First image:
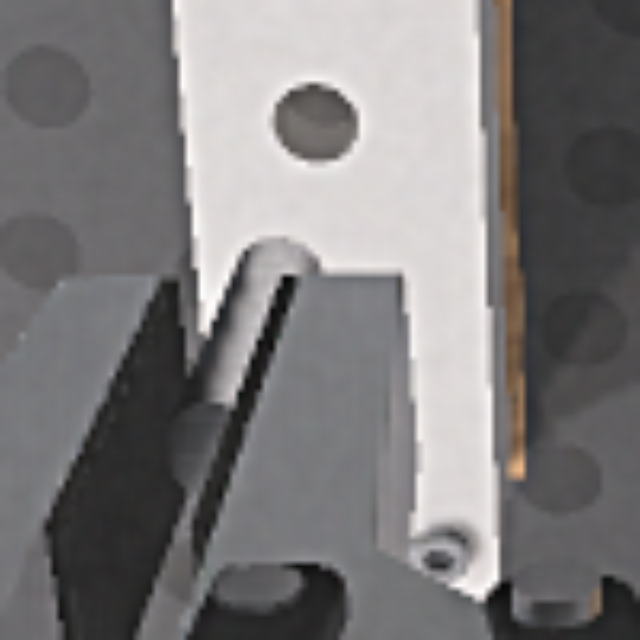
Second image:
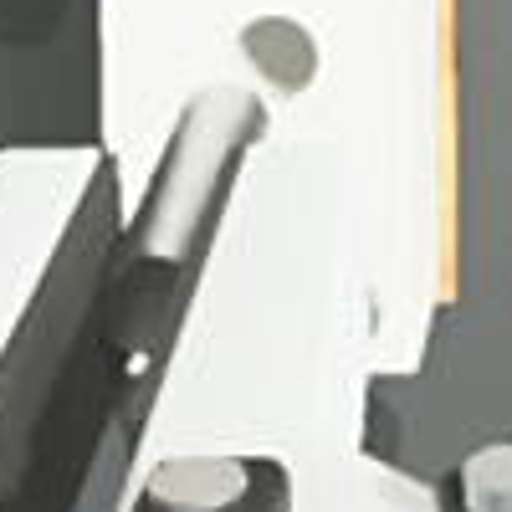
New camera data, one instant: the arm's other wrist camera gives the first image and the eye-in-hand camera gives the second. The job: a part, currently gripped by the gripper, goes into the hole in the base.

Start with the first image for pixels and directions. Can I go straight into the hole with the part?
Not yet. Swing the part's back end 3 deg to the right and 7 deg away from the viewer, pivoting on its tip. Move the part 0.6 mm toward the viewer. Then slide it straight in.
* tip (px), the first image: (279, 279)
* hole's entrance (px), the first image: (315, 123)
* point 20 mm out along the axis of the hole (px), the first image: (288, 234)
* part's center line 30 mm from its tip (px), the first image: (217, 448)
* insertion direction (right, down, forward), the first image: [-0.03, -0.37, 0.93]
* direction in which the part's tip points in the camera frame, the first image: [-0.02, -0.25, 0.97]
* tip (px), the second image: (224, 127)
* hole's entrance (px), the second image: (274, 58)
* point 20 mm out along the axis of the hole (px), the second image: (237, 115)
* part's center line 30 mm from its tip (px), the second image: (154, 303)
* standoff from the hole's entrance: 26.2 mm
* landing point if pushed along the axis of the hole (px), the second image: (274, 50)
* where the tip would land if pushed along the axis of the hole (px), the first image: (316, 130)
